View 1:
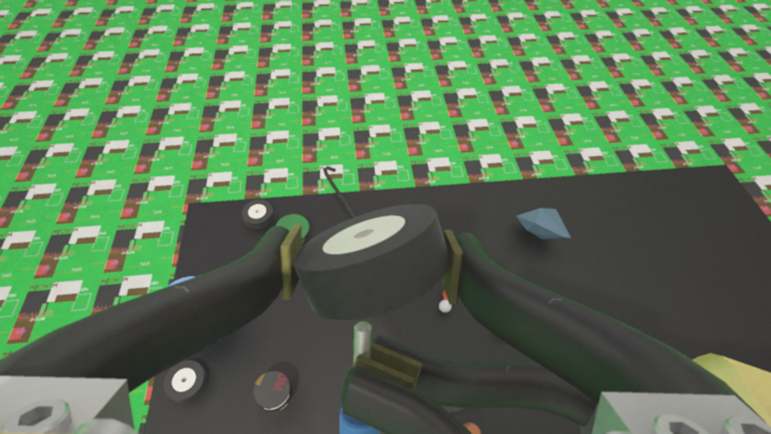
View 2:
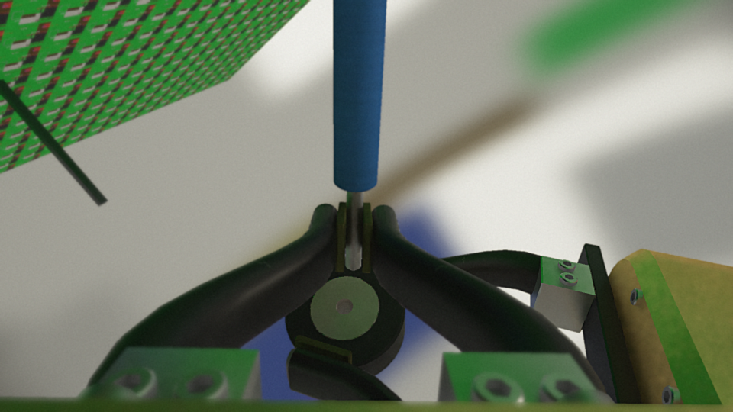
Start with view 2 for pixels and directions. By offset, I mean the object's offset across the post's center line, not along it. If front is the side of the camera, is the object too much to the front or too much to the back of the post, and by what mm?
Too much to the front, 4 mm.
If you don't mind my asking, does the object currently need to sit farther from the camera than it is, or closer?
farther
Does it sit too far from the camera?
No.
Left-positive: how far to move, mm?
-3 mm
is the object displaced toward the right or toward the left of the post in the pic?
toward the left
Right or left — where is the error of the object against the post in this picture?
Left
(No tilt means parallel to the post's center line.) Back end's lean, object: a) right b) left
a
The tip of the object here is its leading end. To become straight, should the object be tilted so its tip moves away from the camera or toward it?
It should be tilted so its tip moves away from the camera.
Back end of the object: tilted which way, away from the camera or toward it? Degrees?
Away from the camera, 19.8°
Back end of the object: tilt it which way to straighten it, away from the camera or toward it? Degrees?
Toward the camera, 19.8°
